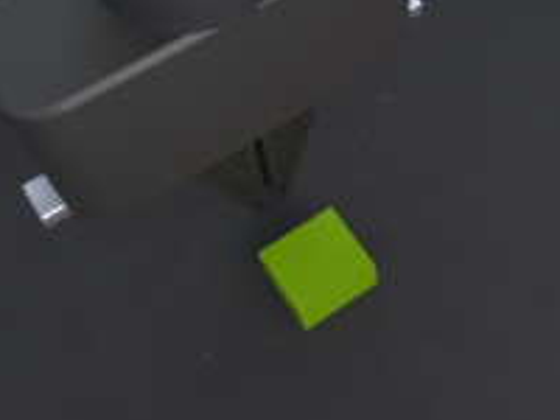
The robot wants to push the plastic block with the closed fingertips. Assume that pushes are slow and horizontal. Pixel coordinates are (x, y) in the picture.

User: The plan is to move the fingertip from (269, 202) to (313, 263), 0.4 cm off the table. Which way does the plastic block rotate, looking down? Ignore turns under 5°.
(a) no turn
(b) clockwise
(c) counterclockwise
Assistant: a

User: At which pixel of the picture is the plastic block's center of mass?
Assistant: (318, 268)

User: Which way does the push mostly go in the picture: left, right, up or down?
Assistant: down
